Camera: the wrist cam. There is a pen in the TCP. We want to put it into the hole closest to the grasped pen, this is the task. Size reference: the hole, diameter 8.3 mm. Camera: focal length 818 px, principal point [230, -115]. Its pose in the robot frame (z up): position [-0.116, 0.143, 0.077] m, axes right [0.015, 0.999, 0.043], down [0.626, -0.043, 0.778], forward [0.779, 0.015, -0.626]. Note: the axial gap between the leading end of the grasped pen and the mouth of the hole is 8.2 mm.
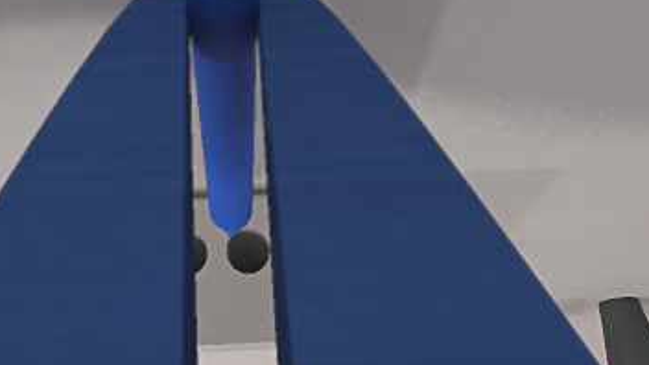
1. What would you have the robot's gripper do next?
Move the pen 2.9 mm to the right. Then push it straight in.

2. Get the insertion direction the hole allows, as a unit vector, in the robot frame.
[1.00, 0.00, 0.00]

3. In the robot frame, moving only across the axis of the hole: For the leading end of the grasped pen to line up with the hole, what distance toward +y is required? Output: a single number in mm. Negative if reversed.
+2.9

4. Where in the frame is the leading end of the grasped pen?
[232, 236]

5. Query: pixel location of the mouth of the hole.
[248, 250]

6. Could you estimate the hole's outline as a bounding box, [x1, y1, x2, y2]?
[226, 227, 269, 273]

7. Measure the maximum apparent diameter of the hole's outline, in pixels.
46 px

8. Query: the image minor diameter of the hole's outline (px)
43 px

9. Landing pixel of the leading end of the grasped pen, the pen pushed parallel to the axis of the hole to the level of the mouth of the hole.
[232, 249]

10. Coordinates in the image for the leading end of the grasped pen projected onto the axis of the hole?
[248, 238]
